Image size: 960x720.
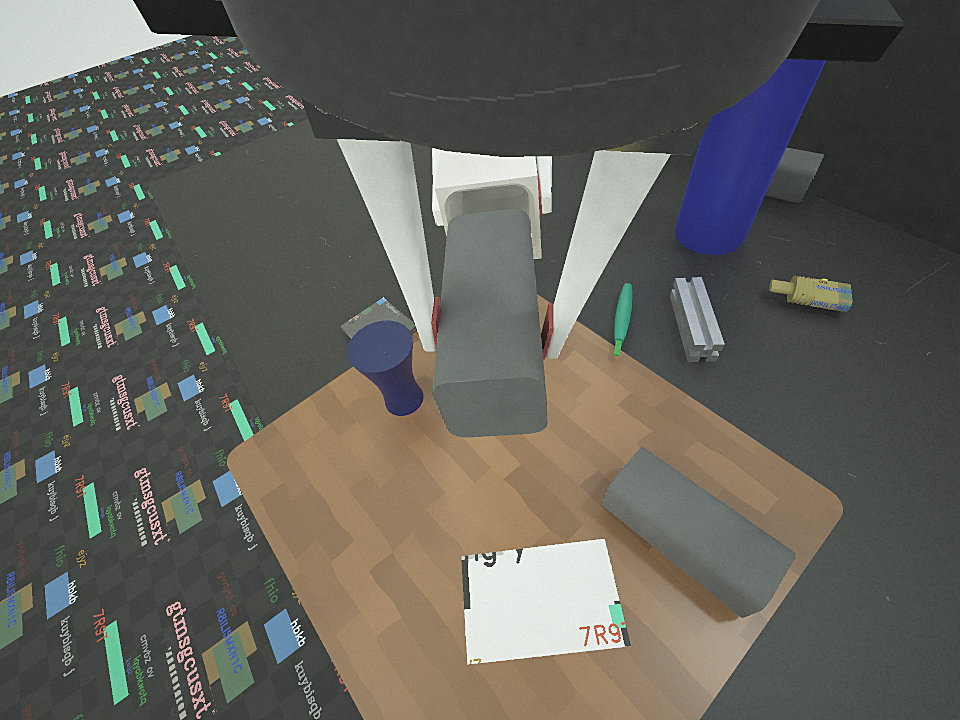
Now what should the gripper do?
It's lined up and straight, so guide it straight in.

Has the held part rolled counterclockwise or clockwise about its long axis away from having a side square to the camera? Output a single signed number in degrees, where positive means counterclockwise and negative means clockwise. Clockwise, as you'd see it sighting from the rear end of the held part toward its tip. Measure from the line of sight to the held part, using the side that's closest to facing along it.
7

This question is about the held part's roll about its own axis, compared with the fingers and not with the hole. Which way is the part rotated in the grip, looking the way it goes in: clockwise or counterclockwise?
counterclockwise

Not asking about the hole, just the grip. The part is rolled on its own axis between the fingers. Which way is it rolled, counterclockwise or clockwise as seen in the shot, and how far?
Counterclockwise, 9°

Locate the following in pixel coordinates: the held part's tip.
(491, 246)

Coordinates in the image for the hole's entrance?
(491, 225)

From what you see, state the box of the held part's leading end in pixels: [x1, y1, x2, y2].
[444, 206, 533, 279]

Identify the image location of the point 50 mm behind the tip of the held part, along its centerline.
(492, 328)

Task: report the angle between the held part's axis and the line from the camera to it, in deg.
38°

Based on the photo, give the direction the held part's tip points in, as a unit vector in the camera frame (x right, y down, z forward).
[0.01, -0.79, 0.61]

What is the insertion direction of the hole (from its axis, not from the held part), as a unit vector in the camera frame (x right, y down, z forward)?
[0.02, -0.79, 0.61]

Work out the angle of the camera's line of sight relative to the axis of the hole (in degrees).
36°

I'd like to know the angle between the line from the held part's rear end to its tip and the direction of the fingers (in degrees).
80°

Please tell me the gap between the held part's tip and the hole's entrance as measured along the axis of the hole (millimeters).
15.0 mm

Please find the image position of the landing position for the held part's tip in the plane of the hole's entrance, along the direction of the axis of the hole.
(491, 225)

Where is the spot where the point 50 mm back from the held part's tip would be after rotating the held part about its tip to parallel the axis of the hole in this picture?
(491, 328)
